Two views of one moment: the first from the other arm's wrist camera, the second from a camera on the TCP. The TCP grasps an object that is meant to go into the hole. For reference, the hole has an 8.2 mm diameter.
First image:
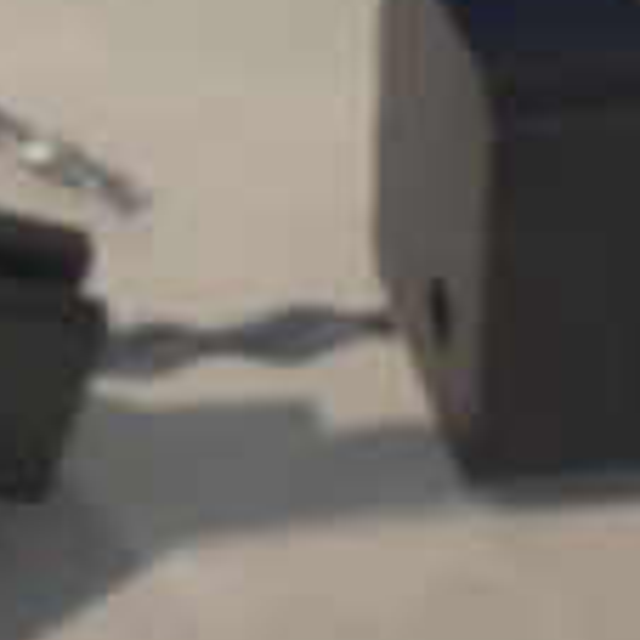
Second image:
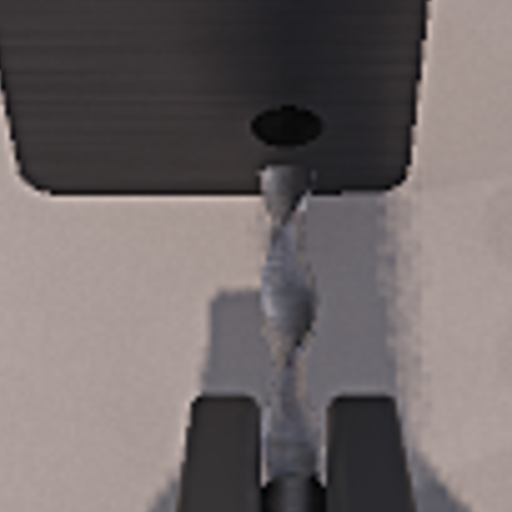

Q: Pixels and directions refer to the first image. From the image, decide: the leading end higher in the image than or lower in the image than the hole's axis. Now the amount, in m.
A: 0.0007 m lower
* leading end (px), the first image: (389, 323)
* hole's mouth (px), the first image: (440, 311)
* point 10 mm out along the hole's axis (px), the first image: (347, 321)
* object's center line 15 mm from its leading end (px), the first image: (248, 339)
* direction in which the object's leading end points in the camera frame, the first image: [0.98, -0.08, 0.17]
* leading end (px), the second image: (288, 173)
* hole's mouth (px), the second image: (287, 127)
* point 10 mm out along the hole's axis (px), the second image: (288, 205)
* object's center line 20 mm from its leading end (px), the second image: (290, 342)
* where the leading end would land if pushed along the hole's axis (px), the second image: (287, 131)
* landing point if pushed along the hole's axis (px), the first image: (440, 318)

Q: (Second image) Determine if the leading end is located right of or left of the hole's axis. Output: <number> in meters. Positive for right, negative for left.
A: 0.0000
